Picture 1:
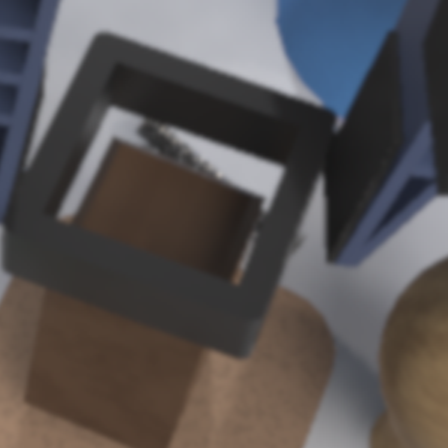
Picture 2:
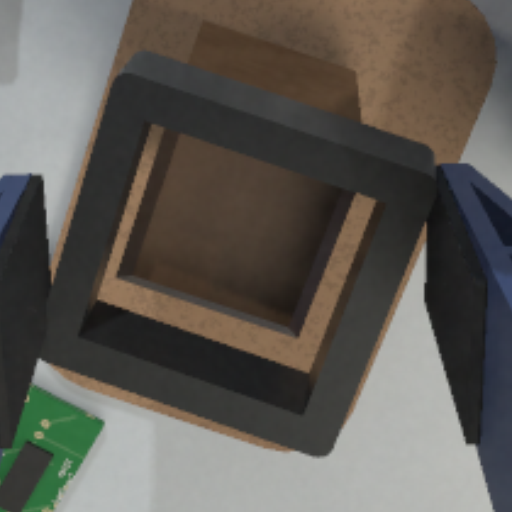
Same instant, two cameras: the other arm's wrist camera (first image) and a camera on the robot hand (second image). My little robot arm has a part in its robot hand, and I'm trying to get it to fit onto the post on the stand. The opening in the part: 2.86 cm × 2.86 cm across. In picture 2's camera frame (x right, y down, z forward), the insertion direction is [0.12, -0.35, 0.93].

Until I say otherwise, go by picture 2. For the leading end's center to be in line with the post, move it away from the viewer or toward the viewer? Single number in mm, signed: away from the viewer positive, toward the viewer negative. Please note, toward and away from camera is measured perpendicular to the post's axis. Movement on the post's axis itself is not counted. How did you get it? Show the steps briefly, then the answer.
Picture 2: leading end at (236, 237), post at (236, 229)
Picture 1: leading end at (166, 212), post at (162, 223)
Let g be the gap along the axis, d the offset away from picture 2's camera, and s the offset to the right in picture 2
s ≈ 0.2 mm
In picture 2 it looks 1.0 mm out along the axis: 0.37 g + 0.93 d = 1.0
In picture 1 it looks 1.8 mm out along the axis: 0.53 g - 0.85 d + 0.05 s = 1.8
Solving: g = 3.1 mm, d = -0.2 mm
So: 0.2
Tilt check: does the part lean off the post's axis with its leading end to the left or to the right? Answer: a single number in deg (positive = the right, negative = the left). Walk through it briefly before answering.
Leading end at (236, 237)
10 mm back along its center line: (227, 267)
If it were straight, that would be at (232, 269)
The difference has a component of 4.8 px to the left
At about 8.56 px/mm, that's 4.8 / 8.56 = 0.6 mm
Its back end leans asin(0.6 / 10) = 3° that way, so its leading end points to the right
So: 3
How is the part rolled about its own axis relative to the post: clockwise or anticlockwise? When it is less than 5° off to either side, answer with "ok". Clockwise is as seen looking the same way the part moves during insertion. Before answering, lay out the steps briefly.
Across its leading end, its midline runs from (91, 187) to (383, 288)
Matched to the post, that would run from (92, 186) to (383, 290)
So it's rolled about 1° anticlockwise
So: ok
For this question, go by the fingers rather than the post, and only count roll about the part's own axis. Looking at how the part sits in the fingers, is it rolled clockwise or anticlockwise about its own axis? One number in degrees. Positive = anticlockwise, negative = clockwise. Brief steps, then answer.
Across its leading end, its midline runs from (91, 187) to (383, 288)
Square in the fingers, that would run from (86, 235) to (393, 240)
So it's rolled about 19° clockwise
So: -19
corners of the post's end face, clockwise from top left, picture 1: (122, 142), (252, 195), (204, 308), (68, 252)
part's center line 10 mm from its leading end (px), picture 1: (173, 174)
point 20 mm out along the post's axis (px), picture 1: (182, 150)
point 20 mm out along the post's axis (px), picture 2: (226, 293)
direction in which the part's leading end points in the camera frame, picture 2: [0.17, -0.34, 0.93]
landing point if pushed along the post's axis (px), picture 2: (238, 228)
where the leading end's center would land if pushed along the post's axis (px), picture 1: (163, 223)
